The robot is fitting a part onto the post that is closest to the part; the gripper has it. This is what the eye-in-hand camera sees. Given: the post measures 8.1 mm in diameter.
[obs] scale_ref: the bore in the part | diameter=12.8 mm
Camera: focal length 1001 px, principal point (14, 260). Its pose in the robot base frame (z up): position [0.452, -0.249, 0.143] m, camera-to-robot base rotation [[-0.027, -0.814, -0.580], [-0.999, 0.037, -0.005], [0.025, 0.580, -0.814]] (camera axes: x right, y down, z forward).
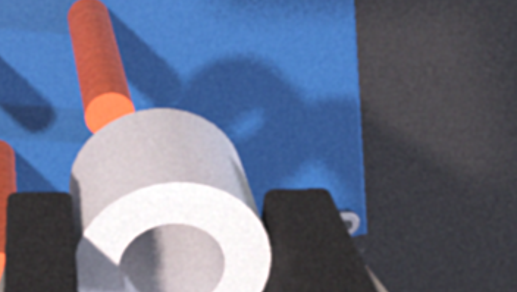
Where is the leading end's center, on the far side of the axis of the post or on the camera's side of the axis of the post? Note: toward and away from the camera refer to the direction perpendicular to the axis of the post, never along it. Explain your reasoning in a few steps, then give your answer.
Leading end at (154, 185), post at (110, 115)
Gap along the axis ≈ 32.1 mm
Pushed straight on, it lands at (126, 82)
Its miss has a component of 27.6 px towards the camera
Scale that way ≈ 5.5 px/mm
Offset = 27.6 / 5.5 = 5.0 mm
So: camera's side

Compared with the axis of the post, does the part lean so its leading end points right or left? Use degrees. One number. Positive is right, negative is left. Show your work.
Leading end at (154, 185)
10 mm back along its center line: (162, 225)
If it were straight, that would be at (165, 226)
The difference has a component of 2.5 px left
At about 7.97 px/mm, that's 2.5 / 7.97 = 0.3 mm
Its rear end leans asin(0.3 / 10) = 2° that way, so its leading end points right
So: 2

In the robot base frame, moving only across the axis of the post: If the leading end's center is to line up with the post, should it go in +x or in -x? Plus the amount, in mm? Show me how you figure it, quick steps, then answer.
Move right ≈ -3.9 mm, along [0.25, -0.97, 0.00]
Move away from the camera ≈ 5.0 mm, along [-0.97, -0.25, 0.00]
x: -3.9 × 0.25 + 5.0 × -0.97 = -5.8 mm
So: 5.8 mm -x

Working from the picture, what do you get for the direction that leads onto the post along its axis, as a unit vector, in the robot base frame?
[0.00, 0.00, -1.00]

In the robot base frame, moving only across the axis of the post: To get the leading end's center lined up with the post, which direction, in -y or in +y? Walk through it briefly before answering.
Move right ≈ -3.9 mm, along [0.25, -0.97, 0.00]
Move away from the camera ≈ 5.0 mm, along [-0.97, -0.25, 0.00]
y: -3.9 × -0.97 + 5.0 × -0.25 = 2.5 mm
So: +y

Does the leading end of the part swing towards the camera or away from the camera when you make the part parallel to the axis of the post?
towards

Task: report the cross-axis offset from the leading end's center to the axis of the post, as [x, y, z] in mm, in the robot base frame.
[-5.8, 2.6, 0.0]

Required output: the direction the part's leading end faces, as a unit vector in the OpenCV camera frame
[0.01, -0.56, 0.83]

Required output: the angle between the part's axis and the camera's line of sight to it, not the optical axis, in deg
31

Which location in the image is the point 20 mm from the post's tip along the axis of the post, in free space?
(123, 177)

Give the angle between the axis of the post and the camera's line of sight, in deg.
28

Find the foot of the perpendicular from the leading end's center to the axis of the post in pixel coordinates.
(133, 222)
